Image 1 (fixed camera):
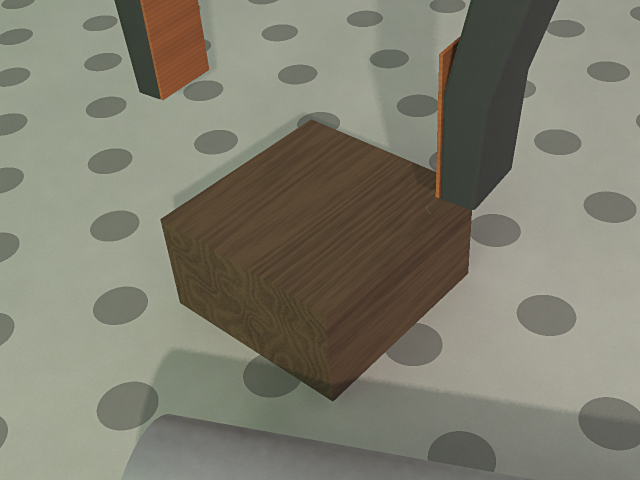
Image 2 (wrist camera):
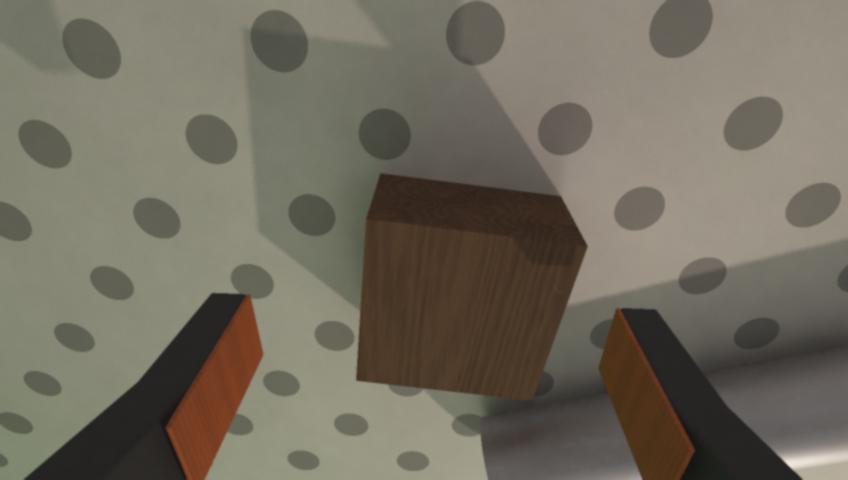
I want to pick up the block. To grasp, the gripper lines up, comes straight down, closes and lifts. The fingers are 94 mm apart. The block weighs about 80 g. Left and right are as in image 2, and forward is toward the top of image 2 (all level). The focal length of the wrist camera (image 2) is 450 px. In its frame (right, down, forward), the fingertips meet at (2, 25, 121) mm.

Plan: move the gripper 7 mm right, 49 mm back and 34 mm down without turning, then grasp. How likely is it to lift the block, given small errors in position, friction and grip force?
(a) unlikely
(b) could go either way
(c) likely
b
